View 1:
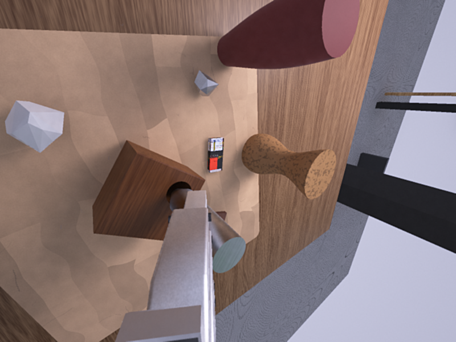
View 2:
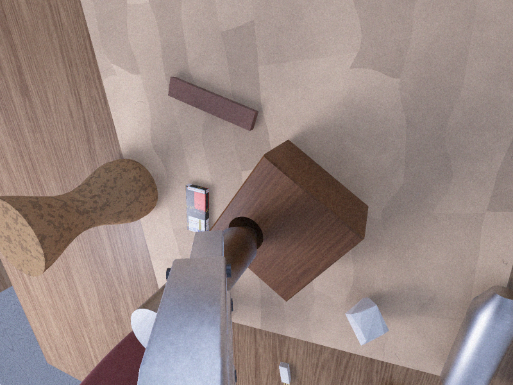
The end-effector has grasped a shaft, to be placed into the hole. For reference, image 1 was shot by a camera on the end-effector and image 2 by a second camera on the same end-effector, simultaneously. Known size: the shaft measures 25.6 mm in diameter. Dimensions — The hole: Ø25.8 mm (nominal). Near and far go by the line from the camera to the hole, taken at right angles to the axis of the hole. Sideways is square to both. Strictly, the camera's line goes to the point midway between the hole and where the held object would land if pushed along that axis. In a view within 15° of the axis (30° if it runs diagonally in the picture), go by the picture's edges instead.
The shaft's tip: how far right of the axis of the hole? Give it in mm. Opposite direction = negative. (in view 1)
-2.0
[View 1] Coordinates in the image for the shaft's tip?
[177, 194]
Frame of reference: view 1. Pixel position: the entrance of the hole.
[179, 193]
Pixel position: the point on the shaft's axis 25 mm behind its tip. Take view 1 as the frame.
[188, 206]
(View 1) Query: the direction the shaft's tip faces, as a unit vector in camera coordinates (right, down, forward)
[-0.58, -0.33, 0.75]
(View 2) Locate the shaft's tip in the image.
[248, 234]
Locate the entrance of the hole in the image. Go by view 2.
[245, 234]
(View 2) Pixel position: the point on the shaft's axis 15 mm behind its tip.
[237, 245]
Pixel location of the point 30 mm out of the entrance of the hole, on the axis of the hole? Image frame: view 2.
[223, 258]
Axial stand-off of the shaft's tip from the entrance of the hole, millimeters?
0.2 mm
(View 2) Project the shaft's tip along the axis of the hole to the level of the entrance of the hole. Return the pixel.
[248, 234]
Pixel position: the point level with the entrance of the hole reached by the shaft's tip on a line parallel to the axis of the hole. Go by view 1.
[177, 194]
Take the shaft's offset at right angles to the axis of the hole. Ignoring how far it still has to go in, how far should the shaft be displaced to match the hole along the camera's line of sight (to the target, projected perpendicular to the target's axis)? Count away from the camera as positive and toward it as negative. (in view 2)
+1.5 mm
